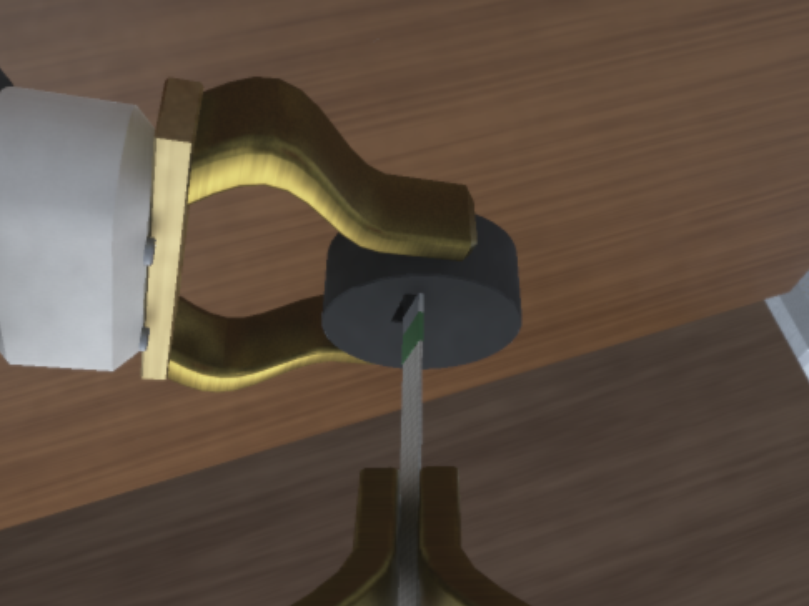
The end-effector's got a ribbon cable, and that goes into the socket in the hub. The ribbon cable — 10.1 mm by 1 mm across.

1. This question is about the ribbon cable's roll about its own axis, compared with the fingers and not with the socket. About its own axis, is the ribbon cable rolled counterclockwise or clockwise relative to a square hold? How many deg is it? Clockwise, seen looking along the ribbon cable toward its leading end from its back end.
Clockwise, 19 degrees
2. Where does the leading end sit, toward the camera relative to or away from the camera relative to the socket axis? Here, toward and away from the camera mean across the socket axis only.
Toward
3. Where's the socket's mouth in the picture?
(404, 308)
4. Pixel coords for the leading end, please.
(413, 306)
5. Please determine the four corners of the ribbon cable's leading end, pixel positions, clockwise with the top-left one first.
(419, 292), (423, 293), (407, 318), (403, 318)
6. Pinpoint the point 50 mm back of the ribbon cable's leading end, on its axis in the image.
(408, 583)
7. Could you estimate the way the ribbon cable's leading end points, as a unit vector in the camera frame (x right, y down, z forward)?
[-0.02, -0.78, 0.62]
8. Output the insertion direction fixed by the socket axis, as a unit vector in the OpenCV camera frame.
[-0.03, -0.80, 0.61]
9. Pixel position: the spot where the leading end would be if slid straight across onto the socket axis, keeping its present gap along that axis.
(404, 315)
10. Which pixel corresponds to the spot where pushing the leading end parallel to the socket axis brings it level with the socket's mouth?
(413, 299)
